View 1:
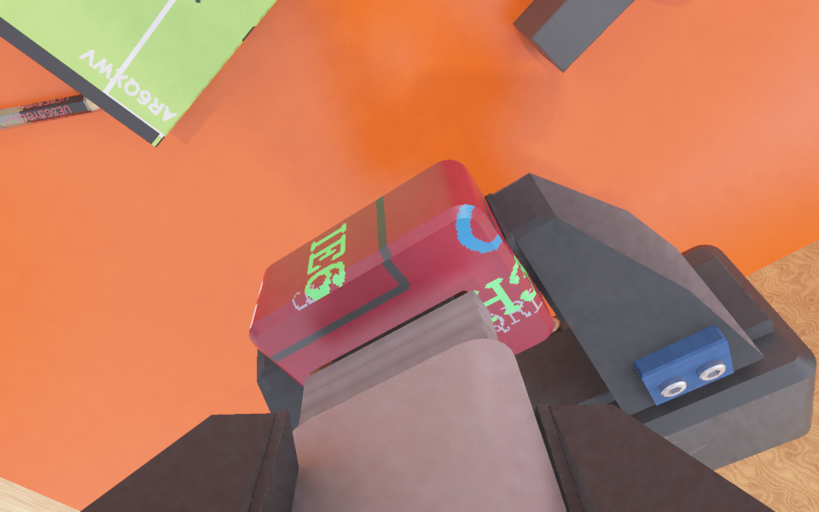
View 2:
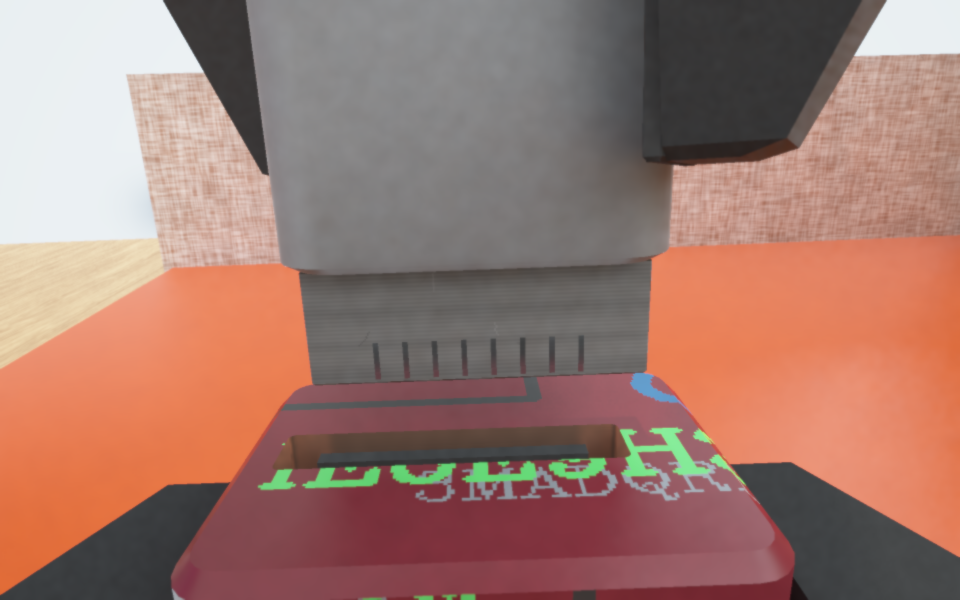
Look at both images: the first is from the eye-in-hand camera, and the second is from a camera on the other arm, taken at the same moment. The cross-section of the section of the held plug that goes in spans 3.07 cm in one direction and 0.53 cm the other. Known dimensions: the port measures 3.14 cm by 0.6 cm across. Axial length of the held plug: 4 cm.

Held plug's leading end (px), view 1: [394, 345]
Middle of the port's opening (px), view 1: [393, 343]
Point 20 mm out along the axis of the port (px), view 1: [400, 447]
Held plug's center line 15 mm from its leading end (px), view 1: [399, 427]
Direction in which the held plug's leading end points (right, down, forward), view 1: [-0.07, -0.56, 0.82]
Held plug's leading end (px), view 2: [479, 368]
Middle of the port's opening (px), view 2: [452, 445]
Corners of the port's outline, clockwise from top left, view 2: [290, 435], [616, 423], [633, 457], [270, 470]
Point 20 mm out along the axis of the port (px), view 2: [442, 228]
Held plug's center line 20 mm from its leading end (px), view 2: [471, 153]
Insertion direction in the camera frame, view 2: [0.03, 0.96, 0.29]
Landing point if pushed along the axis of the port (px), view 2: [481, 422]
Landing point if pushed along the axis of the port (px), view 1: [392, 321]
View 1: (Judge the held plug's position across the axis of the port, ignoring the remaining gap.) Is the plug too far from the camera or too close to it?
Too close to the camera, by 5.0 mm.
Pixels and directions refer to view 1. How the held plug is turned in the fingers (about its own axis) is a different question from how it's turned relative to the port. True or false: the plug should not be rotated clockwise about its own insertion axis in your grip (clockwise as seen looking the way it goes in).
False
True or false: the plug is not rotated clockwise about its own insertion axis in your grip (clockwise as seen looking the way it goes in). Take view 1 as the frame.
True
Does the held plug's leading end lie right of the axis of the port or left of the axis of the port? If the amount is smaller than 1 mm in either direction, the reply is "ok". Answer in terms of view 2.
Right
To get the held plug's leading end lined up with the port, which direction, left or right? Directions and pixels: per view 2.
Left
